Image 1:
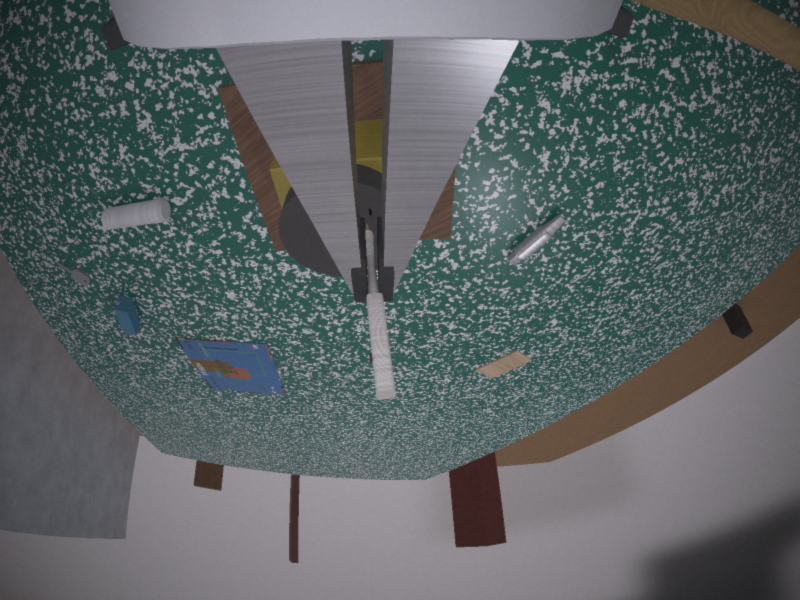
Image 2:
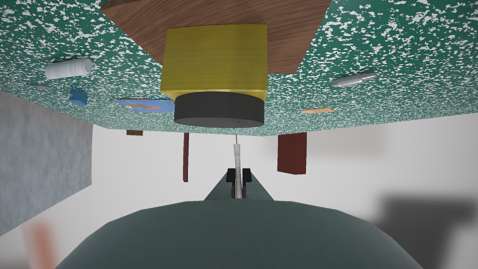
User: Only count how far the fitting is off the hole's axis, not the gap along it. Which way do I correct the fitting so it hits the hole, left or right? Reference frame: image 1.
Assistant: right
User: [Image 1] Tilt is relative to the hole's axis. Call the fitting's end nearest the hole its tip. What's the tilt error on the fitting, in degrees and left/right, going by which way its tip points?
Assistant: 4° left
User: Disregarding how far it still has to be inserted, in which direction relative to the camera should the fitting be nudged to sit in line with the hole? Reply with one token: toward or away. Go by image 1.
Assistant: toward
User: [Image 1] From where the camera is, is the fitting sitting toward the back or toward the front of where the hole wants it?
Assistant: back
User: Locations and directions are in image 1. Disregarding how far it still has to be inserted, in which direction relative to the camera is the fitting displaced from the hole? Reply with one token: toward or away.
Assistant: away
